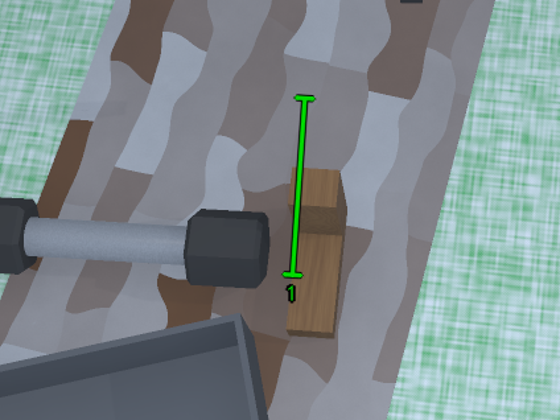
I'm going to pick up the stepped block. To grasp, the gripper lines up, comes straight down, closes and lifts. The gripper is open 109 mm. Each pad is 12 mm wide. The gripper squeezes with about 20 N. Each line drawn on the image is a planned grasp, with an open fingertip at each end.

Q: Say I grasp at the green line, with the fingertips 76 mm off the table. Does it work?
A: No.
